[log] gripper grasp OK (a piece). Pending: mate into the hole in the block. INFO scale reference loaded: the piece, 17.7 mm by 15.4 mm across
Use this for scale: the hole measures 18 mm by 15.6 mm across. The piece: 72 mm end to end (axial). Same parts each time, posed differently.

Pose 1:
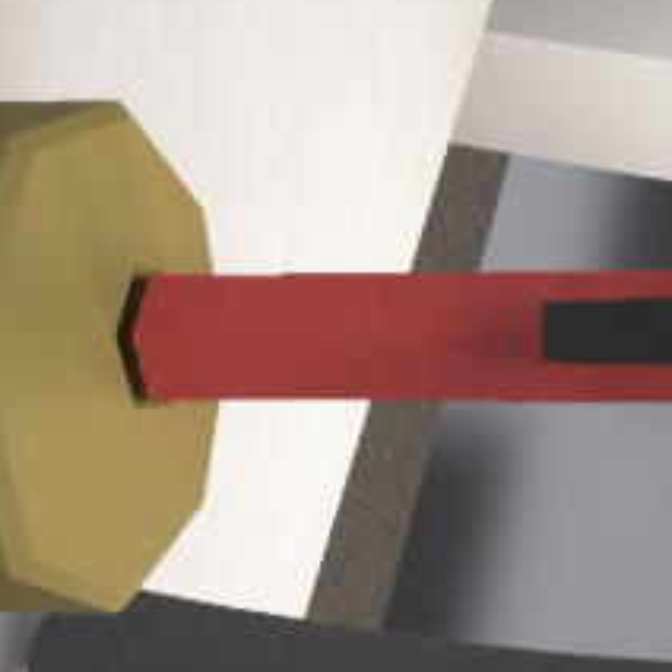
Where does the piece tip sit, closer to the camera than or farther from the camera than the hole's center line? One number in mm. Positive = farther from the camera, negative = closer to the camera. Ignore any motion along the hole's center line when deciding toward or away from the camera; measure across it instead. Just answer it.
0.0
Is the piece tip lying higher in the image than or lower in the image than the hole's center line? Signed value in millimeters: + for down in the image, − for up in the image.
0.0
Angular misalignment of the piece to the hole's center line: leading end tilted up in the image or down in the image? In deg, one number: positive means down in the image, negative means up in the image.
0.0
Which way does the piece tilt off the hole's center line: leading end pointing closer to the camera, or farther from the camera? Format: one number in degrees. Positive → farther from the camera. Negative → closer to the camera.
0.0
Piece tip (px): x=163, y=338
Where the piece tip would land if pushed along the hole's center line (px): x=154, y=338

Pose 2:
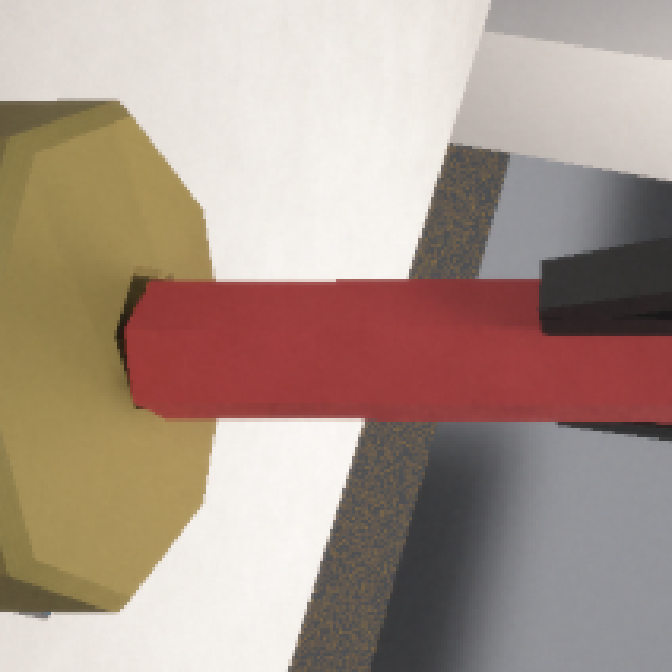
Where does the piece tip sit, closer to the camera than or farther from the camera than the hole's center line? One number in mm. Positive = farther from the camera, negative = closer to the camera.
-1.4
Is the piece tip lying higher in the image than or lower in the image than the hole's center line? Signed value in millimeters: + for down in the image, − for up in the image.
1.7
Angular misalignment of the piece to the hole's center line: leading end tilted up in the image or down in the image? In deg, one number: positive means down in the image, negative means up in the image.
0.0
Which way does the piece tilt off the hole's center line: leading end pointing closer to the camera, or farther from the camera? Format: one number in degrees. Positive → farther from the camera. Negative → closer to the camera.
0.0
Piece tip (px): x=154, y=351
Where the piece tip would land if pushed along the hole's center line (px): x=149, y=351

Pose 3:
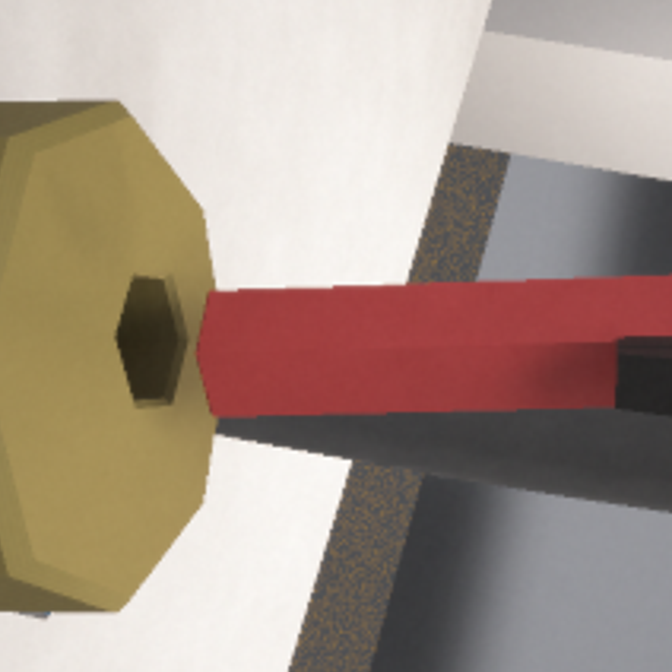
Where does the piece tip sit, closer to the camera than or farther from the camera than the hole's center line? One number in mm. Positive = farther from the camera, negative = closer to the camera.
-0.3
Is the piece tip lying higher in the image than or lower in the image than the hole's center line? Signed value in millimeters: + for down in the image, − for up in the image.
2.0
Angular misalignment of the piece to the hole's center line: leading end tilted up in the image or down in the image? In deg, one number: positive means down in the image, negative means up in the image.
1.6
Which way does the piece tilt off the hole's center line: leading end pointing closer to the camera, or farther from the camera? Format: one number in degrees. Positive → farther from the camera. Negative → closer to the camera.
-1.3
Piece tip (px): x=222, y=353
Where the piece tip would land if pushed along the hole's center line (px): x=153, y=353
